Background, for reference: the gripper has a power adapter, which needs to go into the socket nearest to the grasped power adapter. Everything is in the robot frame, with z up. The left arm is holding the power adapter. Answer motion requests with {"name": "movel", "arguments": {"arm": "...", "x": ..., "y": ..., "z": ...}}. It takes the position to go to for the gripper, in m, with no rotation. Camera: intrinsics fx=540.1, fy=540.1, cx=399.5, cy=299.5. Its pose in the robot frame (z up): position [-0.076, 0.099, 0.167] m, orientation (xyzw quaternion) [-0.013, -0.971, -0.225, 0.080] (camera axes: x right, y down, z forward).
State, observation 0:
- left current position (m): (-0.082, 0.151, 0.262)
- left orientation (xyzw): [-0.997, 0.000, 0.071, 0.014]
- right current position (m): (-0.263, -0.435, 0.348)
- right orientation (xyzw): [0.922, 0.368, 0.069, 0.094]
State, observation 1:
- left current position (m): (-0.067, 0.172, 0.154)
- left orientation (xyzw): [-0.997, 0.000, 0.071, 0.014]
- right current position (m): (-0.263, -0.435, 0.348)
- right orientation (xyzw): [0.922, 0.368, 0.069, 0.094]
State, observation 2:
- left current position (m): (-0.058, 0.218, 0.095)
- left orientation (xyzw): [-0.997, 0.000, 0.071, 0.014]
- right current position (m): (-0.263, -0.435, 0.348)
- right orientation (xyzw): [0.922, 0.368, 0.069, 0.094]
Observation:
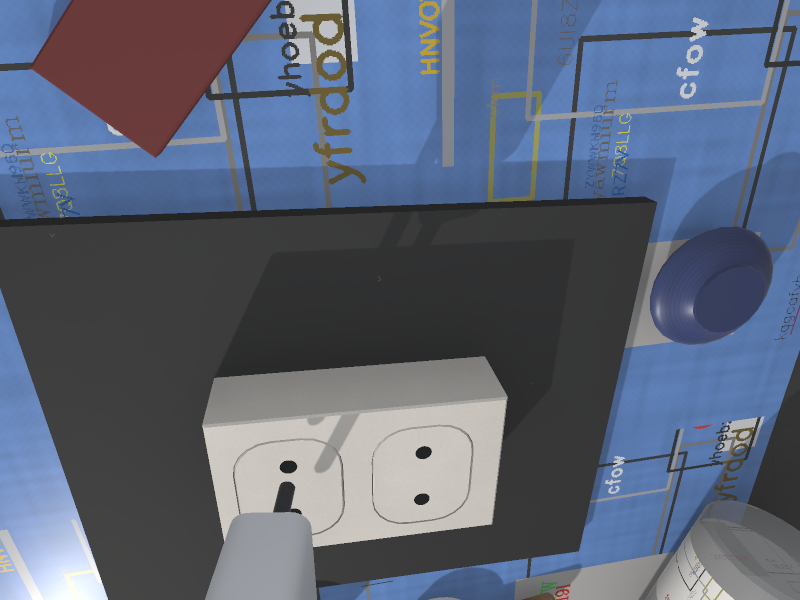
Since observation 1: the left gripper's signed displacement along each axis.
(0.009, 0.046, -0.059)
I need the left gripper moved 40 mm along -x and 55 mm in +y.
{"name": "movel", "arguments": {"arm": "left", "x": -0.098, "y": 0.273, "z": 0.095}}
